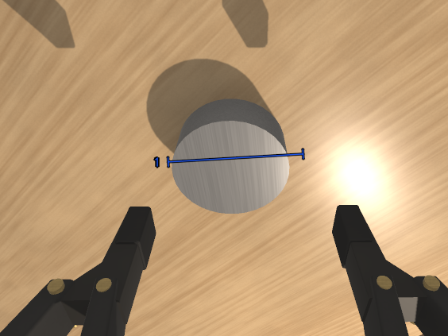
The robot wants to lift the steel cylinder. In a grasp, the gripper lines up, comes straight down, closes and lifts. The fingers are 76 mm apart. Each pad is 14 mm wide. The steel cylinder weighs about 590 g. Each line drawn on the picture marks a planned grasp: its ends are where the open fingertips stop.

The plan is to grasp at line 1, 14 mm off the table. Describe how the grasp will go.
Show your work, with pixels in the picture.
Open fingertips: [168, 161] and [303, 153]
Way in: clear.
The fingers overlap it by 11 mm from their tips.
Width at the pads: 62 mm
Once gripped, the pads press on it head-on.
Weight: about 590 g
Center of mass: [231, 158], 1 mm horizontally from the middle of where it's gripped
The pads can hold that.
Answer: It's held firmly, and lifts cleanly.
